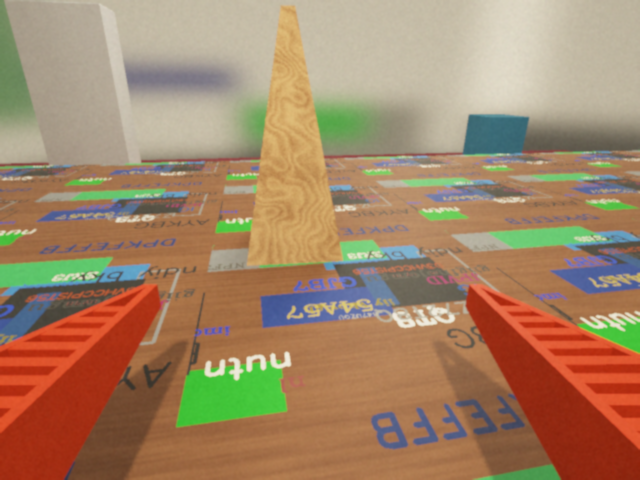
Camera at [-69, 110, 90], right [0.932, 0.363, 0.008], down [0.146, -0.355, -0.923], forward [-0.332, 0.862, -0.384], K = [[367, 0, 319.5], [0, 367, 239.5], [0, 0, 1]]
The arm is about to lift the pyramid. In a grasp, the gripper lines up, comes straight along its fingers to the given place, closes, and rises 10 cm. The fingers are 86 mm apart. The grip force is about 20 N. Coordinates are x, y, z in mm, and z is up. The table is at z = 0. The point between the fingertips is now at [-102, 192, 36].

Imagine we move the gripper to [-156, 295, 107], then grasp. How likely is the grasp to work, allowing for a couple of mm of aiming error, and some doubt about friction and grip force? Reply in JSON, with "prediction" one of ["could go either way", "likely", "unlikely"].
{"prediction": "likely"}

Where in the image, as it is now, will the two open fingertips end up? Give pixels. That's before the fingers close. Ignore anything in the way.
[205, 48] and [378, 50]
